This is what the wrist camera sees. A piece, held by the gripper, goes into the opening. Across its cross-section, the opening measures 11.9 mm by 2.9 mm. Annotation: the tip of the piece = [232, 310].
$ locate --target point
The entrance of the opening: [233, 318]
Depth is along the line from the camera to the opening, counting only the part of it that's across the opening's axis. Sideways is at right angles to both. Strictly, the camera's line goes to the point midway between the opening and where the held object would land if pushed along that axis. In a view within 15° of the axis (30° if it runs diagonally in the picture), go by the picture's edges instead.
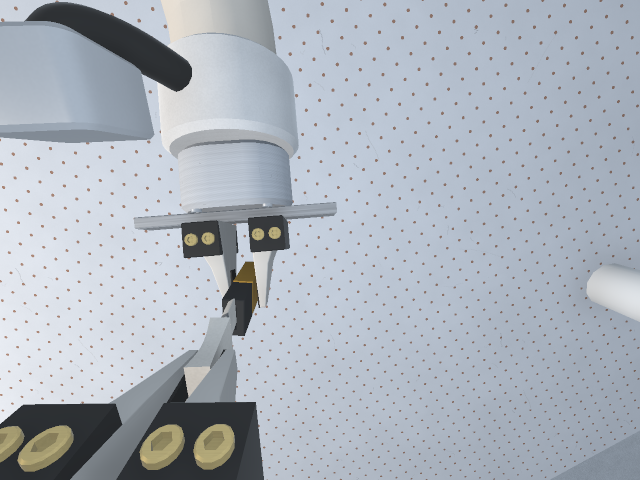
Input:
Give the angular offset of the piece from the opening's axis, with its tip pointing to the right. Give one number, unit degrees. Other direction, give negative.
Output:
-3
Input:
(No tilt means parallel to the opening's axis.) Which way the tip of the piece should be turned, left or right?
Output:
It should be turned to the right.
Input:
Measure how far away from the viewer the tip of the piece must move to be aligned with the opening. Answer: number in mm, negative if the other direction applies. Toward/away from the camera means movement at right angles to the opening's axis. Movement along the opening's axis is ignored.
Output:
9
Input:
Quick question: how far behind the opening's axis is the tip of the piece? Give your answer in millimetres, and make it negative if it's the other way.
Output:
-9
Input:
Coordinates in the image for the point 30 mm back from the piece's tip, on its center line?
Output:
[209, 365]
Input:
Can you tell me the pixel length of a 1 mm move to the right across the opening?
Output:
2.2
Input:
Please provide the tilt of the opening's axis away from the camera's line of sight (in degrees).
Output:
38°
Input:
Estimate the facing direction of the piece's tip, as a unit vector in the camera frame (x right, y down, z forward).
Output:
[-0.08, -0.31, 0.95]
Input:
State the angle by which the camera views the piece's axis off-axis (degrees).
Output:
35°
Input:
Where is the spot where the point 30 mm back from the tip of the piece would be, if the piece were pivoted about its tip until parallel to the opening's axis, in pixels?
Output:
[204, 365]
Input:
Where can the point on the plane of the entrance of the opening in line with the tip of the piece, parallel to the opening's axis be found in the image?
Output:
[237, 300]
